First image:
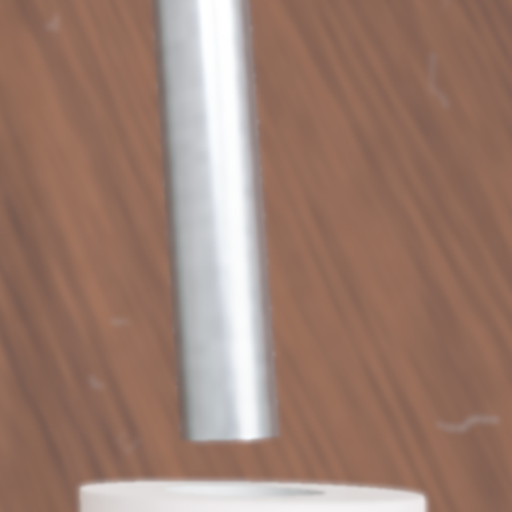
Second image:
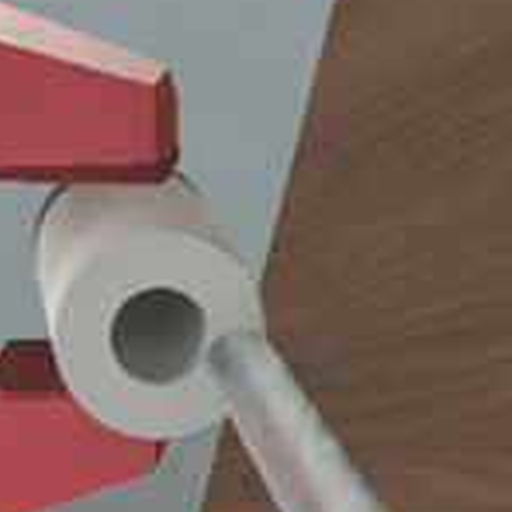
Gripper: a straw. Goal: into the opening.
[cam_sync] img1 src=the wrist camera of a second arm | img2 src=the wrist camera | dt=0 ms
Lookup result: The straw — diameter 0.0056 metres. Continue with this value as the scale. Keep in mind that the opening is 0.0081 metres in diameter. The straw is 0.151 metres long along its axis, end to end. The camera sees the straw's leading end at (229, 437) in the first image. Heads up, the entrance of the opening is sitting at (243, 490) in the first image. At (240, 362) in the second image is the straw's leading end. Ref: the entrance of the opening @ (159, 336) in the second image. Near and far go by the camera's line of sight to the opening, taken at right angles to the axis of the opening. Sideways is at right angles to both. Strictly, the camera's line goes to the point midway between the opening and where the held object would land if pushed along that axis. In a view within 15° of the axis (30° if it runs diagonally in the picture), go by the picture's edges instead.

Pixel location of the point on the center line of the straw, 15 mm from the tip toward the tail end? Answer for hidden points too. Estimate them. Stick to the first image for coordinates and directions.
(212, 185)
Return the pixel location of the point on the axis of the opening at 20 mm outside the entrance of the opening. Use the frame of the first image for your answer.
(237, 122)
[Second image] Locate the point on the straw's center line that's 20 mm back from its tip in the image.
(274, 418)
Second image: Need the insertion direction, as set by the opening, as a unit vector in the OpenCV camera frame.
[-0.02, -0.16, 0.99]
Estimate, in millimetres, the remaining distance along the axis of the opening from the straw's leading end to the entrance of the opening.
2.7 mm
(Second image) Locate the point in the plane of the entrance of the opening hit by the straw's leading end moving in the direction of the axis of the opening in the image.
(235, 353)
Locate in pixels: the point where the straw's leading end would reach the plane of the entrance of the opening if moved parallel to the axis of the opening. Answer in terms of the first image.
(229, 483)
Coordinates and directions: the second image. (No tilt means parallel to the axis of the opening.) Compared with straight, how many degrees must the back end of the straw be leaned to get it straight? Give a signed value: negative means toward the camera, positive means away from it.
+3°
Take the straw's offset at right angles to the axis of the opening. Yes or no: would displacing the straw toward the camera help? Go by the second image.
Yes
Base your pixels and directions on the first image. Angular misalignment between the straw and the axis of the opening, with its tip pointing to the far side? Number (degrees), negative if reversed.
1
